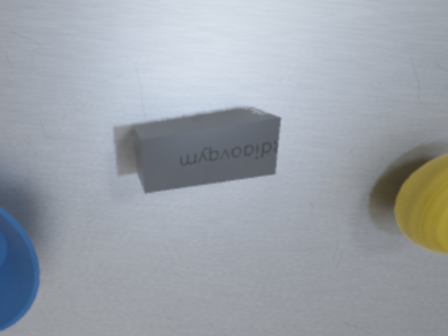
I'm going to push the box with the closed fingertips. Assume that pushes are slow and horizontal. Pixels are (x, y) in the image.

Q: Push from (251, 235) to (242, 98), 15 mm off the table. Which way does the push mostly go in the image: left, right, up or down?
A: up

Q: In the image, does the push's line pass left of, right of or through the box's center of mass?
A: Right of it

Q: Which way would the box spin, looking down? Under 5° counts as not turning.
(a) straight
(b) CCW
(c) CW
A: b
